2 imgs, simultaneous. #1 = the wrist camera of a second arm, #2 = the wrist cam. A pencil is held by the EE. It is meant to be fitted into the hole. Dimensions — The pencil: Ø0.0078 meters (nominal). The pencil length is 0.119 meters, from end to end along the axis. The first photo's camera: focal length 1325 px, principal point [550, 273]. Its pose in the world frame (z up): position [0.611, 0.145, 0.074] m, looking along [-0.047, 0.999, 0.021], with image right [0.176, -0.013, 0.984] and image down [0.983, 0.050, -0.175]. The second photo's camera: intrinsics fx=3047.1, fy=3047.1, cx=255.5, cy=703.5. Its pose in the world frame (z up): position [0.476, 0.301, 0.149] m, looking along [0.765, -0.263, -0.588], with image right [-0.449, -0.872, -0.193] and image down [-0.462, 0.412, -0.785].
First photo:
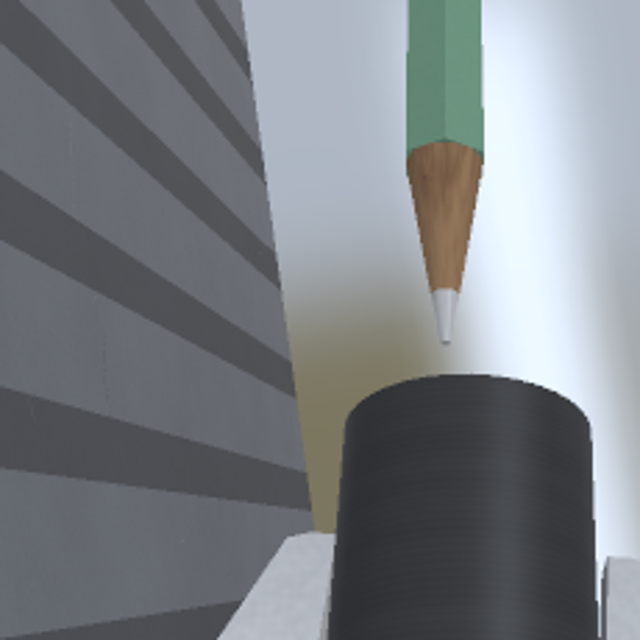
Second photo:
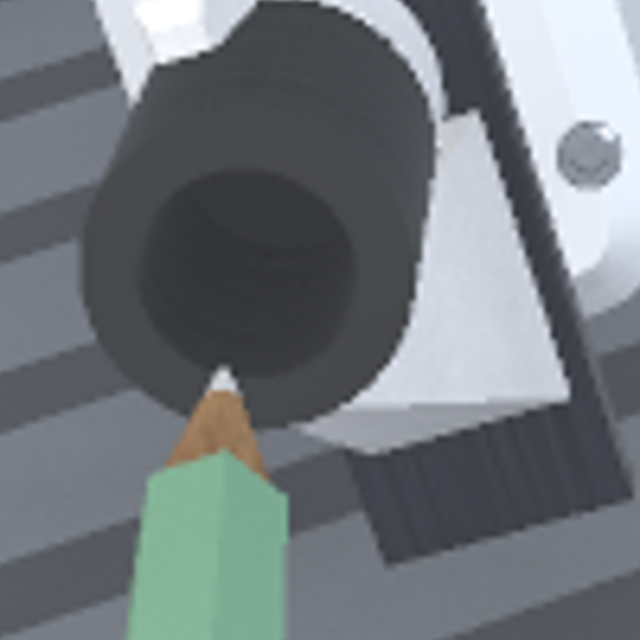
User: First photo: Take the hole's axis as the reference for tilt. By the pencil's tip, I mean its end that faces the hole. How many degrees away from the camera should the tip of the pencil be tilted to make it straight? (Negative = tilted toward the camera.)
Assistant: -4°
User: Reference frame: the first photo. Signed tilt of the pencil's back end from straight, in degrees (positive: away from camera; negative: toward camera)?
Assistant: -4°
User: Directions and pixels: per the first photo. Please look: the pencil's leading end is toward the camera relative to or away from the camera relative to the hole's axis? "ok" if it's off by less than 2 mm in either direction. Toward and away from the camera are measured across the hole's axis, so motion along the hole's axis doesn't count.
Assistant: ok
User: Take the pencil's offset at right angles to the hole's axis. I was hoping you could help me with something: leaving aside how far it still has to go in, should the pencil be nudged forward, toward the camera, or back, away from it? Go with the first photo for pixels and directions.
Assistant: forward
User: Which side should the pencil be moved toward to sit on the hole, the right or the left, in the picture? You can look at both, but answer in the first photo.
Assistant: right
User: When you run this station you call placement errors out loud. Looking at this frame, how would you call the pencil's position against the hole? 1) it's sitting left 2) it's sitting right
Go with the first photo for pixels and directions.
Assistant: 1
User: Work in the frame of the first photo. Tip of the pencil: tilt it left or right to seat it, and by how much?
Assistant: Left by 2°
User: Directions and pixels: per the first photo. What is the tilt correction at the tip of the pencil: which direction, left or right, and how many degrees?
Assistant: Left, 2°
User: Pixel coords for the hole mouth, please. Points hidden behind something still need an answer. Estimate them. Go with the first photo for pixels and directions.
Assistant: [468, 435]
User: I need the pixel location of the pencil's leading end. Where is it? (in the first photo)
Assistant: [445, 342]
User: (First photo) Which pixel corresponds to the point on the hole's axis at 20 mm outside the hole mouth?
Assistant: [473, 225]
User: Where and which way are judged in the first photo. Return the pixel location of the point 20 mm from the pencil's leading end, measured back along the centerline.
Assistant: [444, 140]
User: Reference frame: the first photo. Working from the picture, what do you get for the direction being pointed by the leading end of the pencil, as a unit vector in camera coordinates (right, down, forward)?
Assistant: [0.04, 0.87, -0.50]
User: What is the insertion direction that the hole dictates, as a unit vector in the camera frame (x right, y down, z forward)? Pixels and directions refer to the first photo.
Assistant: [0.01, 0.83, -0.56]
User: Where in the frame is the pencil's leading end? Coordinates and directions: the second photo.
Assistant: [223, 375]
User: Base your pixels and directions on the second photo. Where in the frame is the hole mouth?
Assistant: [246, 275]
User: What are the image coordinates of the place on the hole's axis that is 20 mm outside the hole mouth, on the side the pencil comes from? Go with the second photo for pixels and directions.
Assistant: [203, 423]
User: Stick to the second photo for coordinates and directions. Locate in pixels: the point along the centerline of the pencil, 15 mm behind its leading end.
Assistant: [213, 499]
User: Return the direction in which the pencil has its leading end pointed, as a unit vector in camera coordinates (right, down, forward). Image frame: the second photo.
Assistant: [0.02, -0.50, 0.86]
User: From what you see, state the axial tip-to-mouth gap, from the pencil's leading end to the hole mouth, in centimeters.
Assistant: 0.88 cm
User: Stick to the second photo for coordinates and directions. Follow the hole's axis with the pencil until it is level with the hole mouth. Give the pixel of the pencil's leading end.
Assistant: [241, 312]
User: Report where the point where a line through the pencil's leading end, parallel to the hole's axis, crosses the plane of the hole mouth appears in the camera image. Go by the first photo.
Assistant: [441, 441]
